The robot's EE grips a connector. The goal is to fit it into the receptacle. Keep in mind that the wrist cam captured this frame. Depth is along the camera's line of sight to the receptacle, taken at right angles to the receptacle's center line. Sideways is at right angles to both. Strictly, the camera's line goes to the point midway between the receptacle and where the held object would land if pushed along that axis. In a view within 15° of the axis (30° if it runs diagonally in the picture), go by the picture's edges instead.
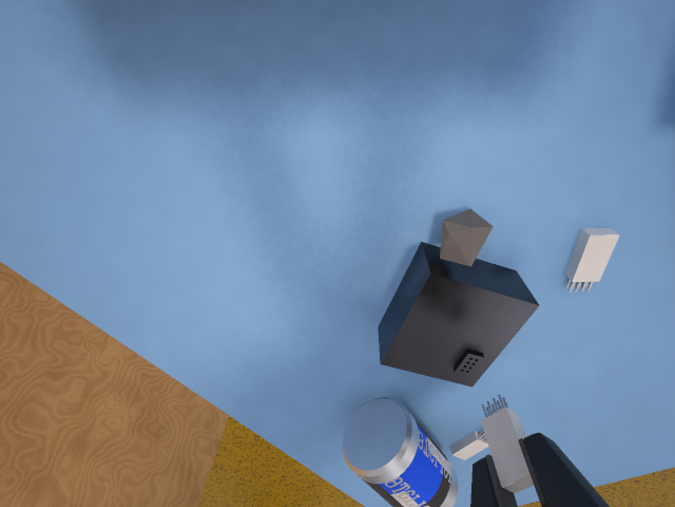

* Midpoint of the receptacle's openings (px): (469, 365)
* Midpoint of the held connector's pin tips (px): (493, 401)
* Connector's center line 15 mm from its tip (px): (507, 440)
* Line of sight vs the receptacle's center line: 51 degrees
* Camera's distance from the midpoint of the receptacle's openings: 16.2 cm
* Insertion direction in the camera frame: [0.03, -0.55, 0.84]
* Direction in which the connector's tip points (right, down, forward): [0.03, -0.55, 0.84]
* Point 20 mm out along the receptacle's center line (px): (483, 407)
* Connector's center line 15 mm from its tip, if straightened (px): (507, 440)
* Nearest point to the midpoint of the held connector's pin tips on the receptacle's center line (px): (482, 406)
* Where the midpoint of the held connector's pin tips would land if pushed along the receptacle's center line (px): (478, 360)
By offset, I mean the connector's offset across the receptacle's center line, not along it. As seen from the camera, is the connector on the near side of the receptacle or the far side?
near
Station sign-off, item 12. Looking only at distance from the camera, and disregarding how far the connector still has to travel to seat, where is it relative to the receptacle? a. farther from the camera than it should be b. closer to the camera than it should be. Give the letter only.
b
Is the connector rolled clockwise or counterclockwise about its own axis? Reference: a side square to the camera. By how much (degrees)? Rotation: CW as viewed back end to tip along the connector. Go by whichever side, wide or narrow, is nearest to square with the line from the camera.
28 degrees counterclockwise
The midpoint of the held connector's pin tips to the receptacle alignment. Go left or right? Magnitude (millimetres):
4 mm left
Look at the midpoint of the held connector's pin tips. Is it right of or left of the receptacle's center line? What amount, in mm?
4 mm right
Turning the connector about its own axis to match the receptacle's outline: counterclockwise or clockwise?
Counterclockwise
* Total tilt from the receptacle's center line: 0 degrees
